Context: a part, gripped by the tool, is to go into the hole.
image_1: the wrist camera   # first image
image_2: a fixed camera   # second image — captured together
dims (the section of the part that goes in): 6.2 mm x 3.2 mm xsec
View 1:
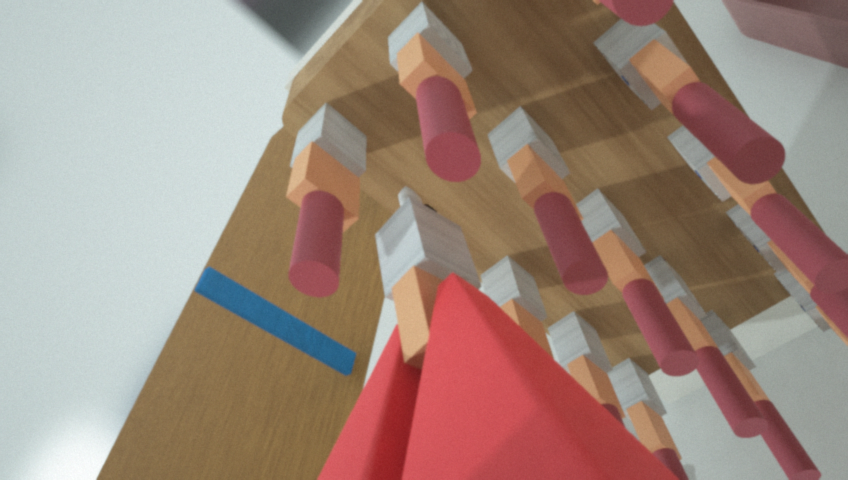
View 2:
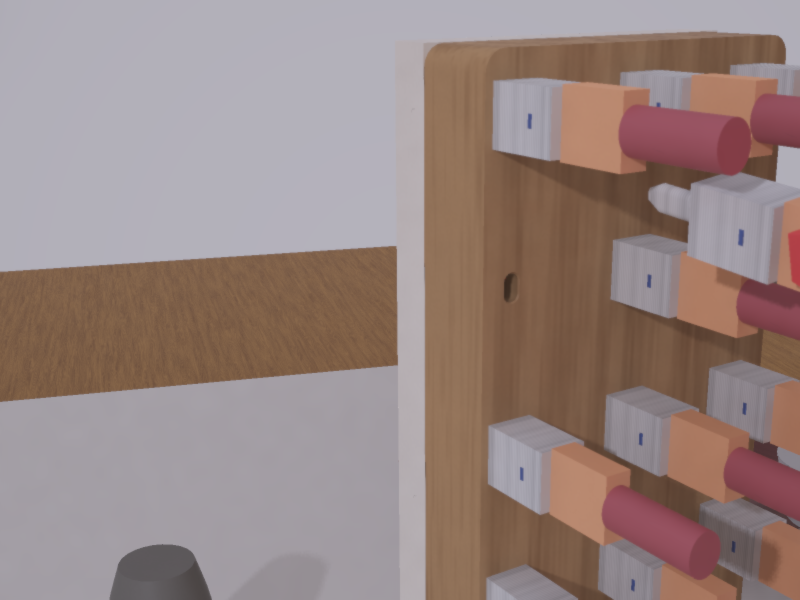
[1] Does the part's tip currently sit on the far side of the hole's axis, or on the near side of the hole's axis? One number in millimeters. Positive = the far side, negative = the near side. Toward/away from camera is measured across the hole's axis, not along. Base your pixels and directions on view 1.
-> -28
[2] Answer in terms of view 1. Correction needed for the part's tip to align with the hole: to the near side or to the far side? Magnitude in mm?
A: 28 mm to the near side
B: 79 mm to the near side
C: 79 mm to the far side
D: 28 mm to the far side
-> D
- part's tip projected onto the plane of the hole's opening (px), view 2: [559, 174]
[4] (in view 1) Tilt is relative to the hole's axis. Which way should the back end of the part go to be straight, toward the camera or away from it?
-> Toward the camera, by 3°.
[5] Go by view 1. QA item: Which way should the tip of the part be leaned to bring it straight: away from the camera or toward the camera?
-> The tip should be leaned 3° away from the camera.
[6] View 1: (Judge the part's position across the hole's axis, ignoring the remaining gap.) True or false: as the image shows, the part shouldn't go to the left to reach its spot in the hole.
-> True
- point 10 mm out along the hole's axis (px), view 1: [431, 231]
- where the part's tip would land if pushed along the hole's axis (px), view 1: [402, 135]
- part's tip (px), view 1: [407, 190]
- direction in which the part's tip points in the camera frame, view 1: [-0.15, -0.62, 0.77]
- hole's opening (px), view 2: [511, 288]
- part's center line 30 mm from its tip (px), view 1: [429, 273]
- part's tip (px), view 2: [651, 194]
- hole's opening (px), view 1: [429, 212]
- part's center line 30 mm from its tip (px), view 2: [769, 231]
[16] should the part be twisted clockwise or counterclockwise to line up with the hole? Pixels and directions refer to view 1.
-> clockwise
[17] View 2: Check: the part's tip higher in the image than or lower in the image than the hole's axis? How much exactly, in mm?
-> higher, 28 mm
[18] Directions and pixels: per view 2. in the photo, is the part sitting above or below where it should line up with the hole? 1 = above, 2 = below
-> 1
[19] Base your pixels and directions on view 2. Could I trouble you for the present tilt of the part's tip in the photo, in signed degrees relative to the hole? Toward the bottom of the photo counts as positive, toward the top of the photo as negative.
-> -4°
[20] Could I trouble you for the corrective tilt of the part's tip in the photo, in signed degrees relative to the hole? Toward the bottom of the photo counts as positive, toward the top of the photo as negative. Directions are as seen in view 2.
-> +4°
